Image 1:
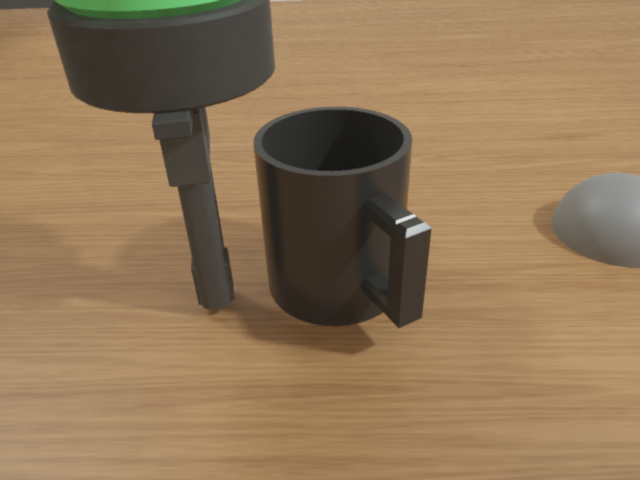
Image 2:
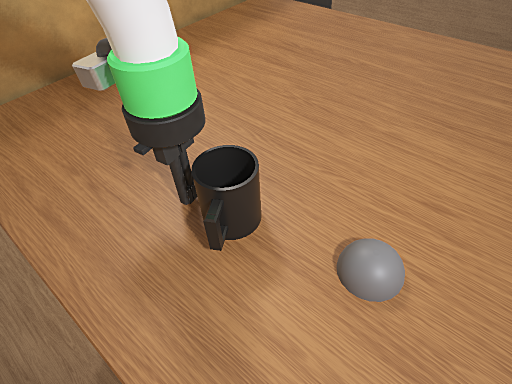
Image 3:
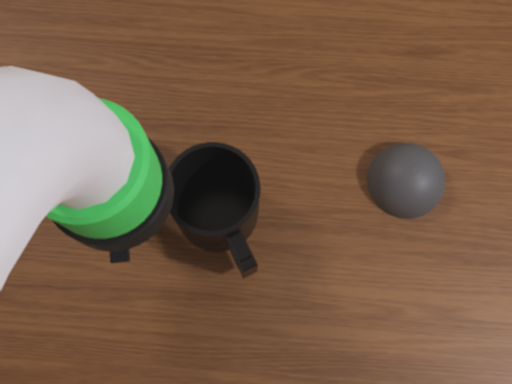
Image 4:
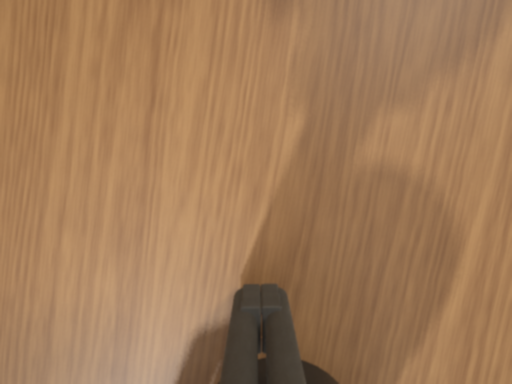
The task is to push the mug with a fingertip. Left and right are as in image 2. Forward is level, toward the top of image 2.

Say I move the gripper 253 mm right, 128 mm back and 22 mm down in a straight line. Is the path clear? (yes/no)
no
